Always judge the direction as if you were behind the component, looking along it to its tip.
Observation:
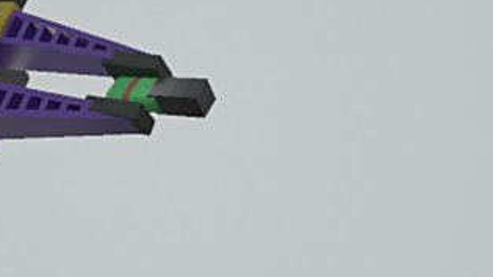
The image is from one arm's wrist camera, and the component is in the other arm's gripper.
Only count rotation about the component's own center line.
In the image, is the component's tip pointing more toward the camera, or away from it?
toward
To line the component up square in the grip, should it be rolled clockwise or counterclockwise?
clockwise
